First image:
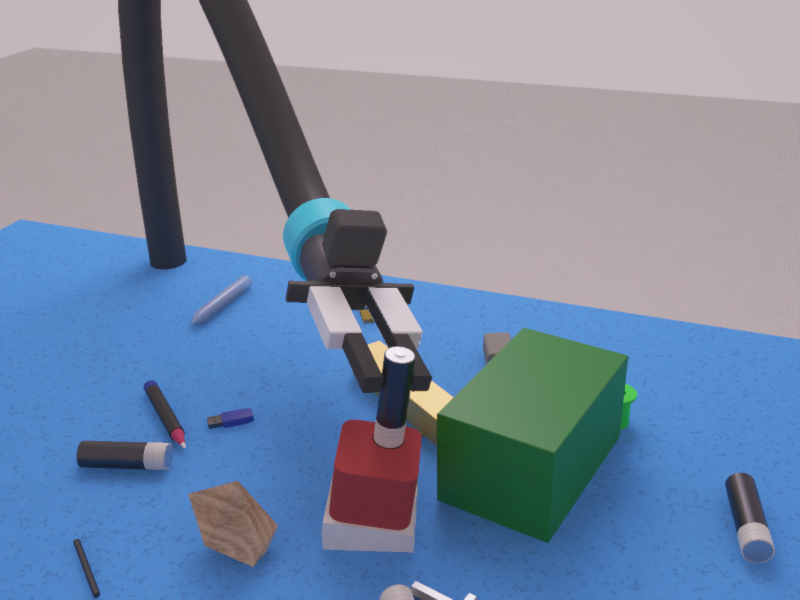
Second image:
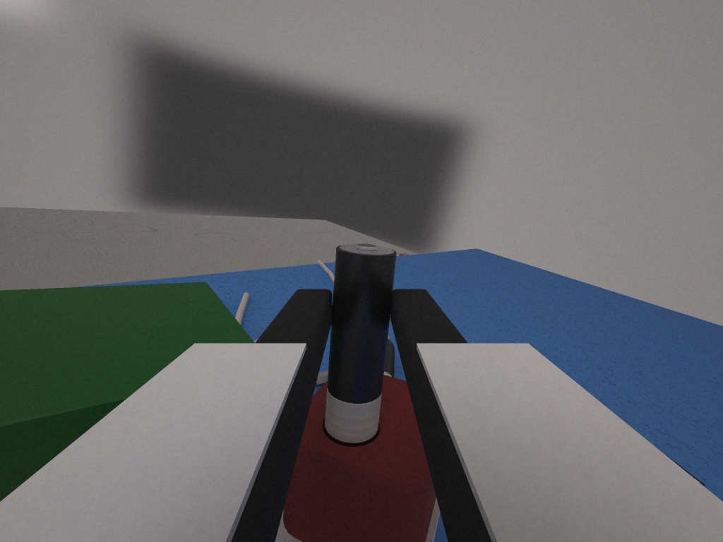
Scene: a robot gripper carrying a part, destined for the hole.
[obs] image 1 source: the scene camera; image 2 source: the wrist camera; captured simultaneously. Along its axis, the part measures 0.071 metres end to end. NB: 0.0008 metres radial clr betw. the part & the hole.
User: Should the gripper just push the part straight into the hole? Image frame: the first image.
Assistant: Yes. It's lined up and straight, so guide it straight in.
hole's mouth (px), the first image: (388,439)
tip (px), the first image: (388,439)
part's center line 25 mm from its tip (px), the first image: (392,409)
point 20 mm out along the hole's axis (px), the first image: (391,415)
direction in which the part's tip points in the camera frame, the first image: [-0.12, 0.87, 0.48]
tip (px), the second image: (351,424)
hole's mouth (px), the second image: (351,425)
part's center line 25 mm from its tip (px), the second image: (356,366)
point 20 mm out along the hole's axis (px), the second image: (355,379)
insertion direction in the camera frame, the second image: [-0.07, 0.97, 0.23]
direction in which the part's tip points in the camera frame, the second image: [-0.08, 0.97, 0.23]
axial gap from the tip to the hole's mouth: 0 mm
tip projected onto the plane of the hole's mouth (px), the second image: (351,425)
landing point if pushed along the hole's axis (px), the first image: (388,439)
